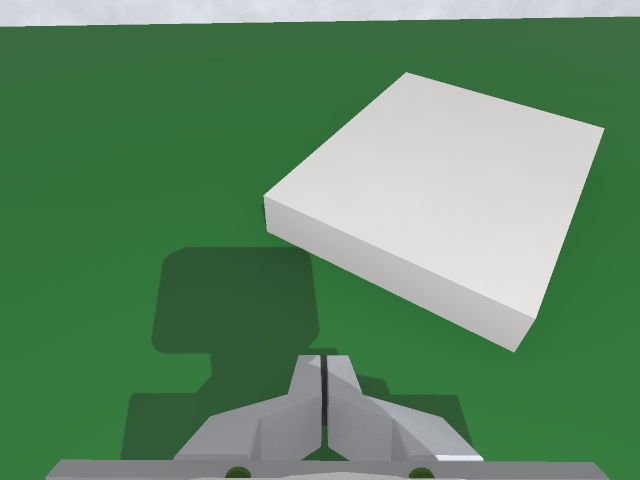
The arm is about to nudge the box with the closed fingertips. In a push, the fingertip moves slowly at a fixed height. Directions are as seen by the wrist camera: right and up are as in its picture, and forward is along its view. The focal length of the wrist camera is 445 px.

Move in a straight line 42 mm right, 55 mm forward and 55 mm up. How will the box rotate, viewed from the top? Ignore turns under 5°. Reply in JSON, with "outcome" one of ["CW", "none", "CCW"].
{"outcome": "none"}
